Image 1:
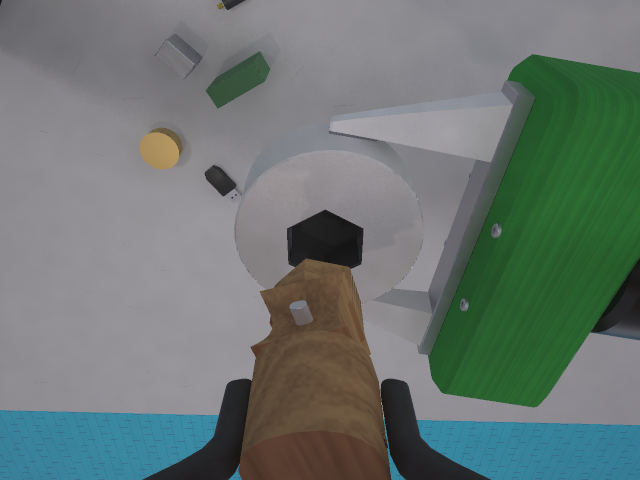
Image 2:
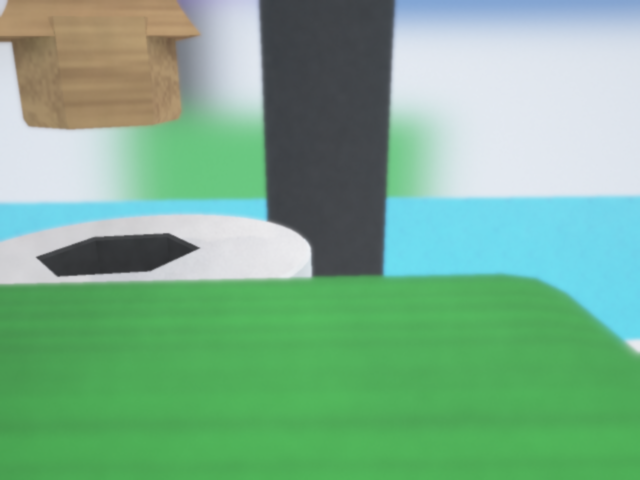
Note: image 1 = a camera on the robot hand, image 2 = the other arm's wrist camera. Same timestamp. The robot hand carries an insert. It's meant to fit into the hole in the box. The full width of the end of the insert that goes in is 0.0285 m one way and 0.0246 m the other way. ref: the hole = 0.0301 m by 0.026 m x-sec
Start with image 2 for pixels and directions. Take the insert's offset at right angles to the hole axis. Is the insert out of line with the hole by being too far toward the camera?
No
